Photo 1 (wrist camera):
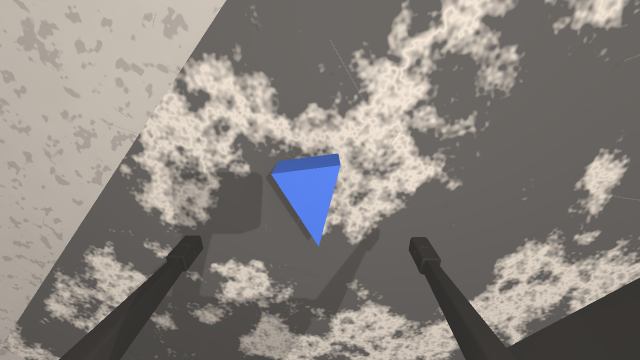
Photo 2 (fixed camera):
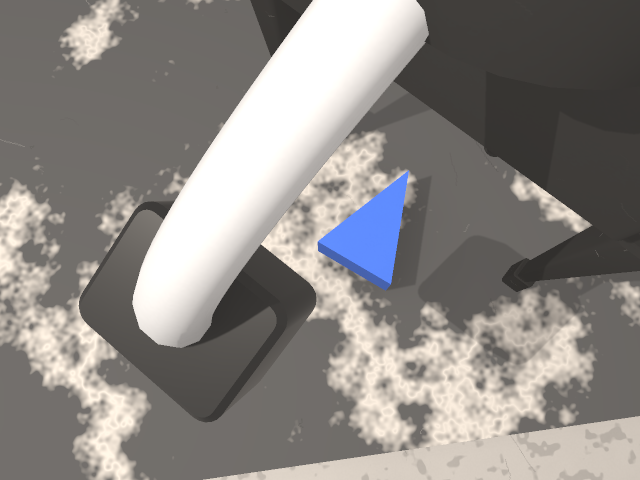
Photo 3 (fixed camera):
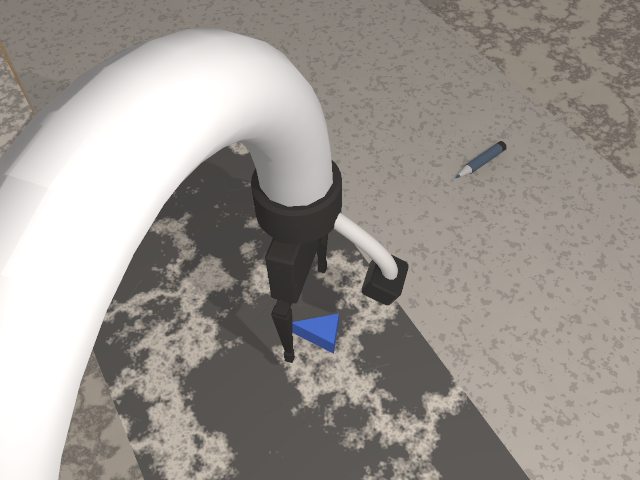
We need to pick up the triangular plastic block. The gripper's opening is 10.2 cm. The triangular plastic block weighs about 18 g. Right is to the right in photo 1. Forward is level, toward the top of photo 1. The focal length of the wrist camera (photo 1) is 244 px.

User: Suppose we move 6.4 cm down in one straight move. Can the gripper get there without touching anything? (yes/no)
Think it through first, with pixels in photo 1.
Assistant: Path of the gripper's tip: [304, 243] to [311, 189]
Height above the table: 4.2 cm to -2.2 cm
After 4.2 cm, a finger hits the table at [389, 208].
Answer: no

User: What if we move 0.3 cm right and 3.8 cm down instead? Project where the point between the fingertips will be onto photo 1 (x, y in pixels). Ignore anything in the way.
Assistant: [313, 206]

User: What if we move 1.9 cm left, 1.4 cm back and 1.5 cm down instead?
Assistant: [274, 246]
